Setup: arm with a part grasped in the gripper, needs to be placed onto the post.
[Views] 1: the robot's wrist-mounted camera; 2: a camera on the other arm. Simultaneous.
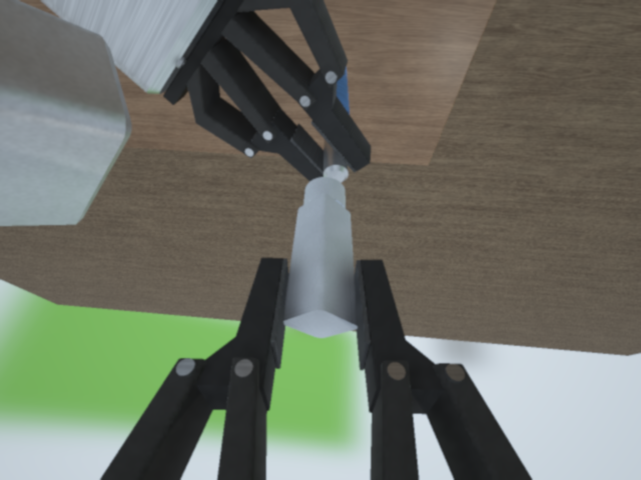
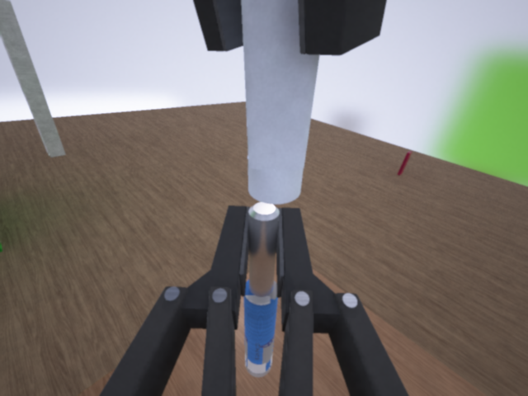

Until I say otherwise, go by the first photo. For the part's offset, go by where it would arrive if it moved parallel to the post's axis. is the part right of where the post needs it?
no
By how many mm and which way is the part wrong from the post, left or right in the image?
5.5 mm left
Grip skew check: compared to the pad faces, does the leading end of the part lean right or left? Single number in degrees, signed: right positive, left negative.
1
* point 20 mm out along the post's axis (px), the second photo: (265, 163)
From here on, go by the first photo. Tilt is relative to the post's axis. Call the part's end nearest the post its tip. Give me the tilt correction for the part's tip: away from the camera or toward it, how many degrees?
Toward the camera, 2°
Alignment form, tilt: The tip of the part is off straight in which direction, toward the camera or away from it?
The tip is off straight by 2° away from the camera.
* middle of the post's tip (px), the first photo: (335, 177)
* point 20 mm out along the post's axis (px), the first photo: (336, 206)
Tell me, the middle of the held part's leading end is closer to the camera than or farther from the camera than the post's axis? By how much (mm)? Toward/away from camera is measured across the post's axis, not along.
0.7 mm closer
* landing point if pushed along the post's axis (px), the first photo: (325, 176)
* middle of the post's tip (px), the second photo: (264, 207)
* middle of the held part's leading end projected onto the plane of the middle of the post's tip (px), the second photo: (272, 213)
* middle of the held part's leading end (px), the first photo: (325, 192)
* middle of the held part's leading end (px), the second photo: (274, 189)
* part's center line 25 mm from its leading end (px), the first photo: (323, 231)
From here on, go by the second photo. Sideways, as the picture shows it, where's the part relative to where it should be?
Too far right
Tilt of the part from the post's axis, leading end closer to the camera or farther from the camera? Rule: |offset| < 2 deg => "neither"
farther
